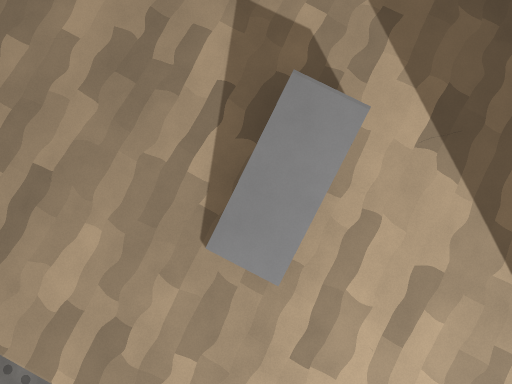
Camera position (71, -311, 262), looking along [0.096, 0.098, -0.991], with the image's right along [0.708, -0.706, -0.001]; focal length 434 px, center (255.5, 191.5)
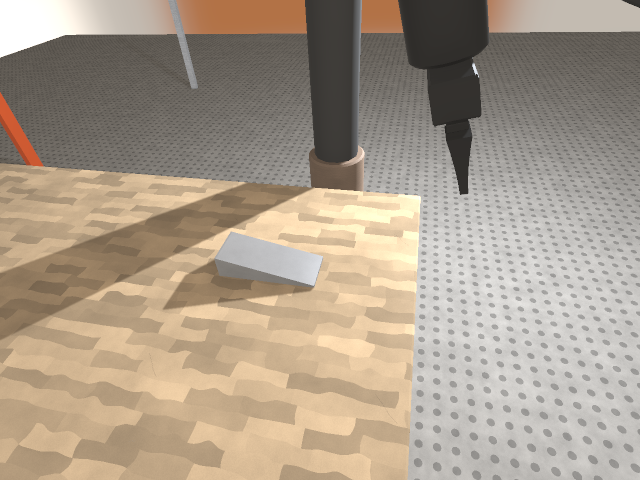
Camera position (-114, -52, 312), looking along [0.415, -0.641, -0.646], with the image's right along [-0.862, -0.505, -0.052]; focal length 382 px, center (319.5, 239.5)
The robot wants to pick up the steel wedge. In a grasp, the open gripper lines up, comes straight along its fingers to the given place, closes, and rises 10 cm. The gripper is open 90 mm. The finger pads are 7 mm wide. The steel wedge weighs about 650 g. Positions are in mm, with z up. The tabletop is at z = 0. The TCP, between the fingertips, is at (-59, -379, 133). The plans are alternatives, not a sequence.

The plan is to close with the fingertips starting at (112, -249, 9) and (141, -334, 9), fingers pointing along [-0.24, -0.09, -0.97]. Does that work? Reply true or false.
true

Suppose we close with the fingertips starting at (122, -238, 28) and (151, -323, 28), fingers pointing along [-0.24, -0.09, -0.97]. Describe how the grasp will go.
The fingers miss it, and close on air.
